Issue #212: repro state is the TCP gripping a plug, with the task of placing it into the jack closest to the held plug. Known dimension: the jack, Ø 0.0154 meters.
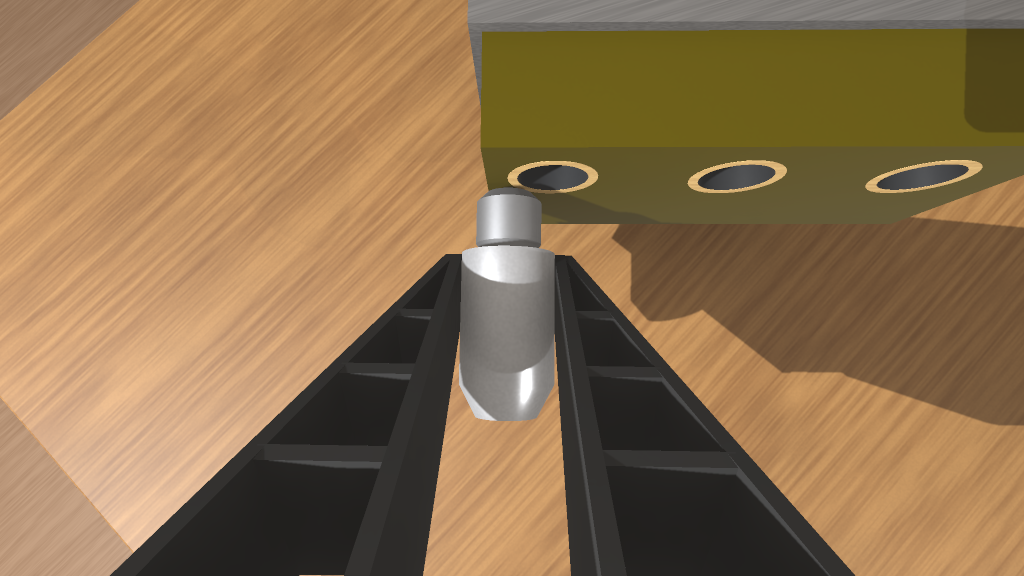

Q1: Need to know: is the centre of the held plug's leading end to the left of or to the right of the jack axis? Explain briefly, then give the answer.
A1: Tip at (509, 194), jack at (552, 178)
Gap along the axis ≈ 1.3 mm
Pushed straight in, it lands at (509, 189)
Its miss has a component of 43.3 px to the left
Scale that way ≈ 4.48 px/mm
Offset = 43.3 / 4.48 = 9.7 mm
=> left

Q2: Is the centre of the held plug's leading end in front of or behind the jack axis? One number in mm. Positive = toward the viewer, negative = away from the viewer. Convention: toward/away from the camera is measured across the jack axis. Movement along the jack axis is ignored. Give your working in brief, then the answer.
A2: Tip at (509, 194), jack at (552, 178)
Gap along the axis ≈ 1.3 mm
Pushed straight in, it lands at (509, 189)
Its miss has a component of 10.4 px away from the viewer
Scale that way ≈ 1.55 px/mm
Offset = 10.4 / 1.55 = 6.7 mm
=> -6.7

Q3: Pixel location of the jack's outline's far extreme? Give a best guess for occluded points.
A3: (551, 190)

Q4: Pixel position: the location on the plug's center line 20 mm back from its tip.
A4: (508, 280)

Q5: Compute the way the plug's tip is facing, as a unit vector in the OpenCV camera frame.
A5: [0.01, -0.99, 0.11]

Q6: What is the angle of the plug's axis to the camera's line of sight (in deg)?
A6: 73

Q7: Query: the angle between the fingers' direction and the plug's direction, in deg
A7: 52
